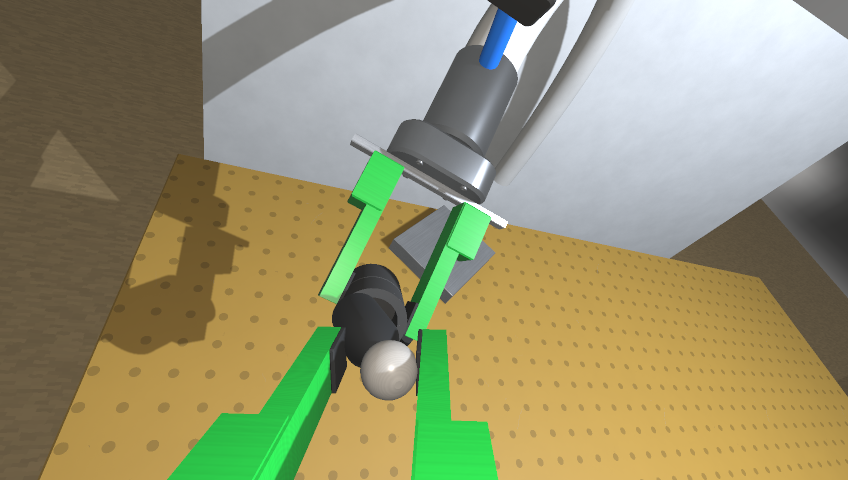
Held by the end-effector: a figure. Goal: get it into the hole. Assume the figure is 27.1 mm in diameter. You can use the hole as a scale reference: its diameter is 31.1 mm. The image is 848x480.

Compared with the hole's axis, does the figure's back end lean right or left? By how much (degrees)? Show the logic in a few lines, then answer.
Leading end at [355, 315]
50 mm back along its center line: [382, 358]
If it were straight, that would be at [352, 362]
The difference has a component of 29.7 px right
At about 2.28 px/mm, that's 29.7 / 2.28 = 13.0 mm
Its back end leans asin(13.0 / 50) = 15° that way, so its leading end points left
Final answer: 15° right
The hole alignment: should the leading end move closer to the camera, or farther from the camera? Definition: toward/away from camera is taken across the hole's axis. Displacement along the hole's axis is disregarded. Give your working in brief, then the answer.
Leading end at [355, 315], hole at [371, 321]
Gap along the axis ≈ 11.0 mm
Pushed straight in, it lands at [356, 307]
Its miss has a component of 14.2 px closer to the camera
Scale that way ≈ 1.56 px/mm
Offset = 14.2 / 1.56 = 9.1 mm
Final answer: Farther
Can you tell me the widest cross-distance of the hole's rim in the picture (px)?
52
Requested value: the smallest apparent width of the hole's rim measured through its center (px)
47
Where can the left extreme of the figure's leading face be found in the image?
[332, 317]
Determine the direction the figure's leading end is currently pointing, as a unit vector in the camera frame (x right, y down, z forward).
[-0.39, -0.21, 0.90]
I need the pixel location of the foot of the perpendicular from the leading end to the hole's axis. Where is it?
[372, 330]
